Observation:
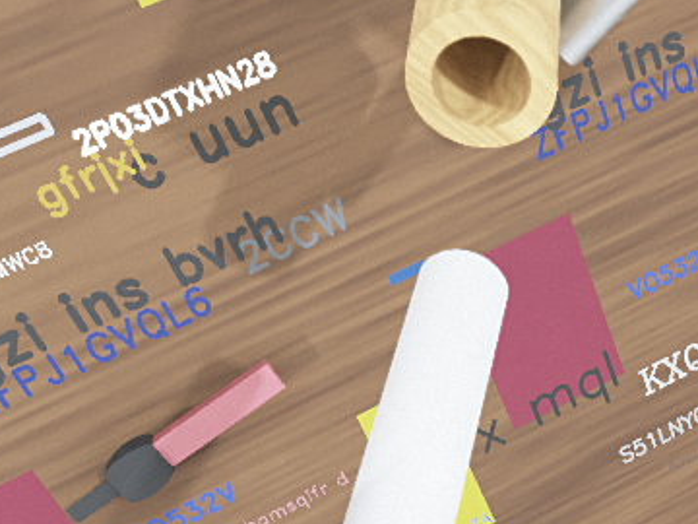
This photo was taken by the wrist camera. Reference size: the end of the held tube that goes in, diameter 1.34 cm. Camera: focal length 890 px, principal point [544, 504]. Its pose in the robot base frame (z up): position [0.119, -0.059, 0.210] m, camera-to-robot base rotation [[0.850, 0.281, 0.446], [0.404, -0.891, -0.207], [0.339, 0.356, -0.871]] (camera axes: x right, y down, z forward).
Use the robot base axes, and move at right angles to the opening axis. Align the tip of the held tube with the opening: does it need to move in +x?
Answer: No

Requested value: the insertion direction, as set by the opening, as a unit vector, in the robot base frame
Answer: [0.00, 0.68, -0.73]
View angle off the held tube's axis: 48 degrees
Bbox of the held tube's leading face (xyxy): [425, 249, 504, 308]
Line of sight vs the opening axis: 35 degrees

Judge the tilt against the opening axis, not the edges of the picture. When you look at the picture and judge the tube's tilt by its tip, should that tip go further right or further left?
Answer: The tip should go further left.
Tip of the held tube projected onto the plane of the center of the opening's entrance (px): [476, 167]

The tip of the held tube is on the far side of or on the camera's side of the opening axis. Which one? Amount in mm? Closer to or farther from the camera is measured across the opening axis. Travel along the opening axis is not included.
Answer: 15.2 mm to the far side

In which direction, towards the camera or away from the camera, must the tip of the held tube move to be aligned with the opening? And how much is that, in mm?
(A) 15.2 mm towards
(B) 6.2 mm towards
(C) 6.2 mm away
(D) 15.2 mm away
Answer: A
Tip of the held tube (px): [465, 280]

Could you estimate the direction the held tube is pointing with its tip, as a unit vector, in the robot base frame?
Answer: [0.11, 0.72, -0.68]
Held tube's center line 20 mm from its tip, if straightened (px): [454, 387]
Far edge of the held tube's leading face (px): [462, 306]
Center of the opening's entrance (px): [481, 83]
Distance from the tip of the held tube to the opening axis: 15.2 mm
